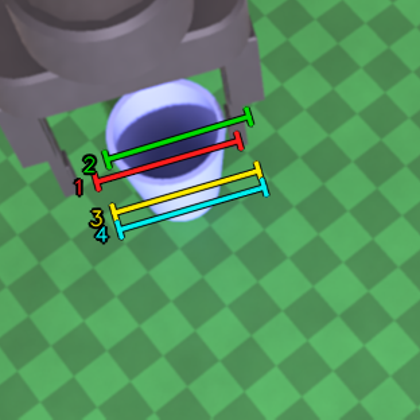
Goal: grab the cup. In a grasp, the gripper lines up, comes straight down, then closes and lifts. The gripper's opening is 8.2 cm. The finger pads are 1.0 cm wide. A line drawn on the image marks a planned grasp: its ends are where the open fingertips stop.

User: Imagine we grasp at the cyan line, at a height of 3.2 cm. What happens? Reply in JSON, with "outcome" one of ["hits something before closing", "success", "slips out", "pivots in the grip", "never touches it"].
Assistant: {"outcome": "slips out"}
